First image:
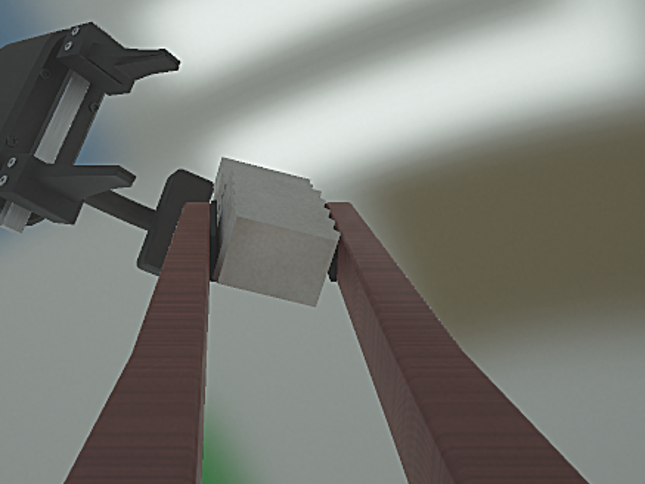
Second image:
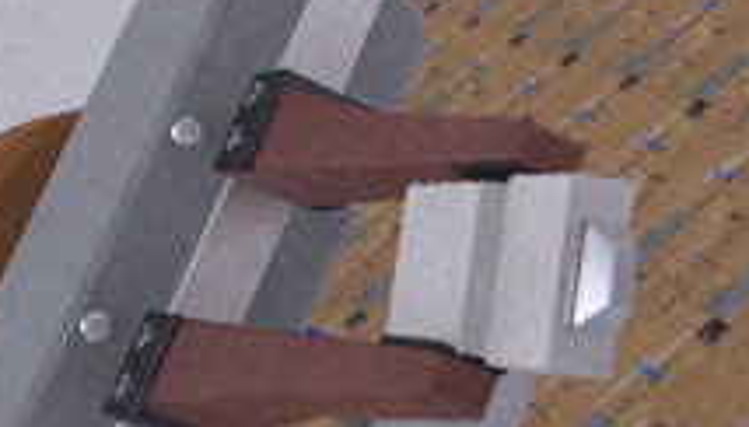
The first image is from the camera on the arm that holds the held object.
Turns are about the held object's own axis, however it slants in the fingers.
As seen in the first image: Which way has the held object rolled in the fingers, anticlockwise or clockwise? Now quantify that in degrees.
Clockwise, 15 degrees

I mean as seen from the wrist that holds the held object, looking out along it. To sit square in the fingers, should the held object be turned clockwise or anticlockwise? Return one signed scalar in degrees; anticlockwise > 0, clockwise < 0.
15
